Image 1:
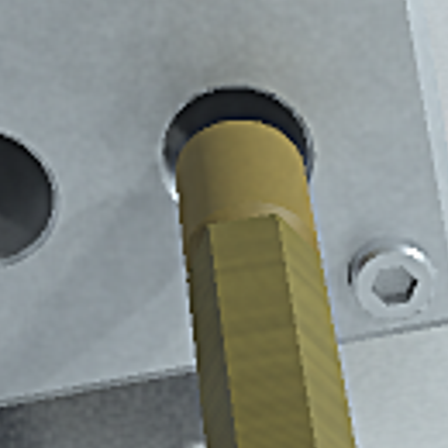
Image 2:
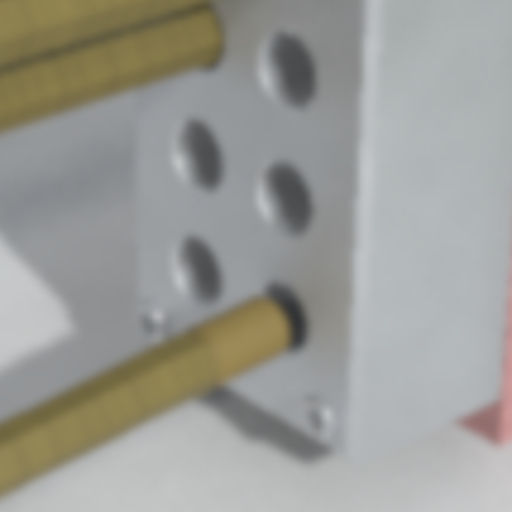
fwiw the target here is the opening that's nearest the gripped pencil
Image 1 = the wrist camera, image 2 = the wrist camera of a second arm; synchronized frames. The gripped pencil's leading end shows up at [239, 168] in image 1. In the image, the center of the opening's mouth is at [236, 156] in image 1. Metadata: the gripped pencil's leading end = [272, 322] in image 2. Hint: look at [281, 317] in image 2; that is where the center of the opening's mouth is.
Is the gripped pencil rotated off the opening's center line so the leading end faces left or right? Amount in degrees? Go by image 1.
Right, 1 degree

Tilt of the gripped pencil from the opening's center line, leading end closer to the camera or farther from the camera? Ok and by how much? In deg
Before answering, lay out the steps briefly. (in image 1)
If it were straight, the gripped pencil would be seen about 25° from end-on
It's seen about 30° from end-on
Its back end leans 30 - 25 = 5° farther from the camera, so its leading end points closer to the camera
Answer: Closer, 5 degrees
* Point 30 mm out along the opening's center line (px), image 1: [275, 371]
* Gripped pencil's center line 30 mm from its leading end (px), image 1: [278, 429]
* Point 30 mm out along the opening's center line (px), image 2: [100, 392]
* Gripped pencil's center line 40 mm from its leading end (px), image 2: [23, 448]
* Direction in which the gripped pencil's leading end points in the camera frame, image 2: [0.80, -0.40, 0.45]
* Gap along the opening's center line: 1.6 mm
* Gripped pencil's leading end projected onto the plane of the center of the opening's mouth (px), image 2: [281, 318]
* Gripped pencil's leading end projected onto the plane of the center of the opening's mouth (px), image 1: [237, 158]

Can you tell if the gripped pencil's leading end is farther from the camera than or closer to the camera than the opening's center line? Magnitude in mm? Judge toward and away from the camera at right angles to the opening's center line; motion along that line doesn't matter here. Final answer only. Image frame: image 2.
Farther, 0.1 mm

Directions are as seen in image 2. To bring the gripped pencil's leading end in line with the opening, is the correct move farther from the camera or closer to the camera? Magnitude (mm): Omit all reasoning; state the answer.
Closer, 0.1 mm

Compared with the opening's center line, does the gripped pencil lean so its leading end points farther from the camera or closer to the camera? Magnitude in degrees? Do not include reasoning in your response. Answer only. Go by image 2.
Closer, 4 degrees

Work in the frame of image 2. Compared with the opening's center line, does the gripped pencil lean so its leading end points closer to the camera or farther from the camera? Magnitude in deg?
Closer, 4 degrees
